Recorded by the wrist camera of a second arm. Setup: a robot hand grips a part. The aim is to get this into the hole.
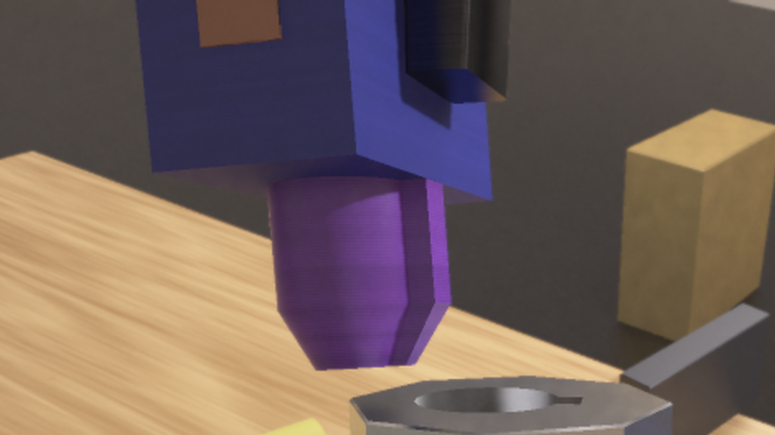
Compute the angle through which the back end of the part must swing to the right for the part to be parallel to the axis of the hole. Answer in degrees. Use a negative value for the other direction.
3

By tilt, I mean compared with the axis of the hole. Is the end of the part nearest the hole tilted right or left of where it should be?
right

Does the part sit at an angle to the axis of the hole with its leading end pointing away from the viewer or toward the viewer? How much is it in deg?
Toward, 8°

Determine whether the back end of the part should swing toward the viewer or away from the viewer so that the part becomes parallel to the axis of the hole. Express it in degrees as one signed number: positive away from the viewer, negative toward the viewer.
-8

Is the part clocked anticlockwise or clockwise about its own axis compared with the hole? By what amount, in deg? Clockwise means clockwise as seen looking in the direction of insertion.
Clockwise, 13°
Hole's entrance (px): [488, 399]
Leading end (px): [359, 368]
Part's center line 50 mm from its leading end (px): [331, 22]
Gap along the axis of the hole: 4.6 mm
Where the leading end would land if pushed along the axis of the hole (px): [360, 398]
